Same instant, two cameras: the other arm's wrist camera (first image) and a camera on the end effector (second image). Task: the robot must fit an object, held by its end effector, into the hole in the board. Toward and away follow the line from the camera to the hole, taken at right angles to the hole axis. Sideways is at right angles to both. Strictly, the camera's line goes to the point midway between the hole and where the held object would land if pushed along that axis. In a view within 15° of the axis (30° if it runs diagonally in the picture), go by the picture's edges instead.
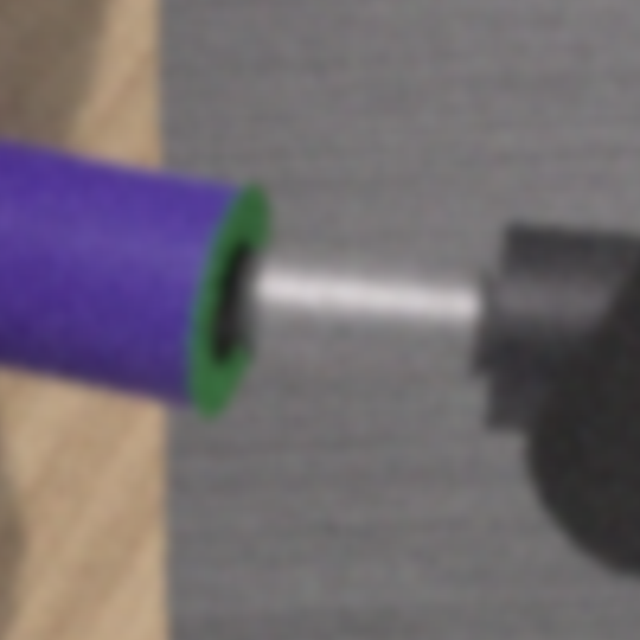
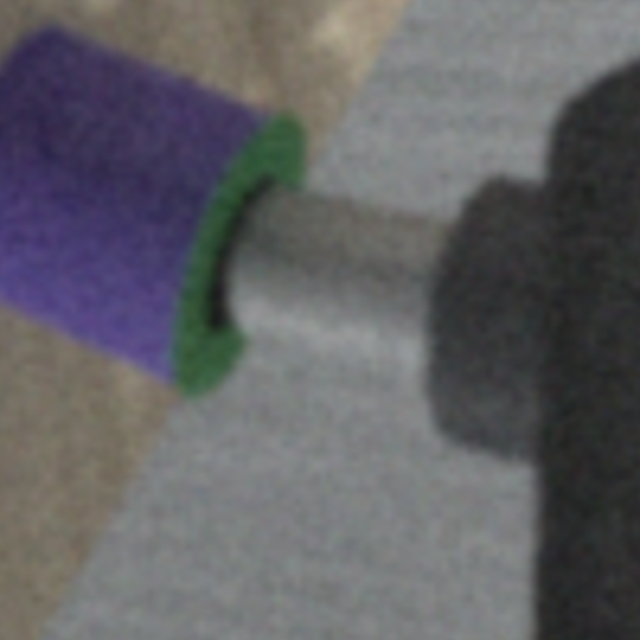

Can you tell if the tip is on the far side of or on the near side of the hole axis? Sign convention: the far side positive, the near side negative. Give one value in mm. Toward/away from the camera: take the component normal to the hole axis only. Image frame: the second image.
-0.1
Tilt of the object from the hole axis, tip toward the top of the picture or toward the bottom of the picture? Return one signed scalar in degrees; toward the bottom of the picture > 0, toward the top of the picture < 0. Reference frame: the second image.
8
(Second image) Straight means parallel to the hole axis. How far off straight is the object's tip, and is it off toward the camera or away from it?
11°, away from the camera
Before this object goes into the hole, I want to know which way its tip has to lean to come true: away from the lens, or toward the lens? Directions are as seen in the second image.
Toward the lens
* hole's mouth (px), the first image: (231, 302)
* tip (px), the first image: (244, 303)
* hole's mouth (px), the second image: (242, 253)
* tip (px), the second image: (254, 257)
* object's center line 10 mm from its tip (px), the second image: (461, 302)
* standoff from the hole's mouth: 0.6 mm
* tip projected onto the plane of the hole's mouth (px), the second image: (242, 251)
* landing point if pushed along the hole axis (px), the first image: (231, 300)
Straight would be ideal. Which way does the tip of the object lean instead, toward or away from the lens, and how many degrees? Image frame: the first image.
Toward the lens, 12°
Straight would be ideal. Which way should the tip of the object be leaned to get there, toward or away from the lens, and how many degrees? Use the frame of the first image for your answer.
Away from the lens, 12°
